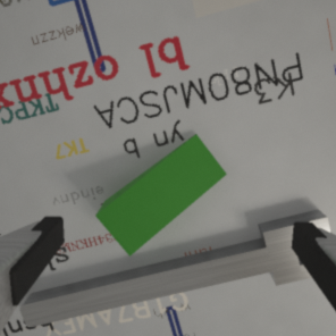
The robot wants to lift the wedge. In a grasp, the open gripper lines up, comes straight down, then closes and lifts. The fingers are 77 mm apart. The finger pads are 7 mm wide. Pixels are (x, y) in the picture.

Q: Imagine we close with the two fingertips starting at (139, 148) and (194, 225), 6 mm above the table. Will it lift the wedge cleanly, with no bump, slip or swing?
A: Yes.
